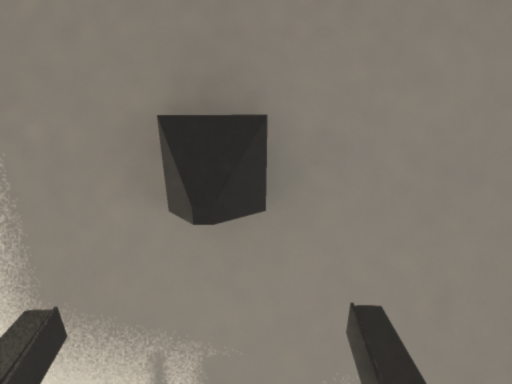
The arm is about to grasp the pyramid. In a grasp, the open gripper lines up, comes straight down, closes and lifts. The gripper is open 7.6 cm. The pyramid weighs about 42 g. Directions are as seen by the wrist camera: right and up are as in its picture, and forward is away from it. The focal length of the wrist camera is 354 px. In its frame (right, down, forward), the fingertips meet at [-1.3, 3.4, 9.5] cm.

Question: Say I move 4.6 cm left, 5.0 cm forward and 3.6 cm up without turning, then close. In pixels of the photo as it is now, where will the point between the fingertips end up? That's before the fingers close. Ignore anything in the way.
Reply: [110, 188]

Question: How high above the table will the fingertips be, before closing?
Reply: 2.8 cm

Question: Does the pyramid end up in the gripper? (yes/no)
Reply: no

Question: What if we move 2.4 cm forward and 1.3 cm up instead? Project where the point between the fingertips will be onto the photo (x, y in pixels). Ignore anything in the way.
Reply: [216, 255]
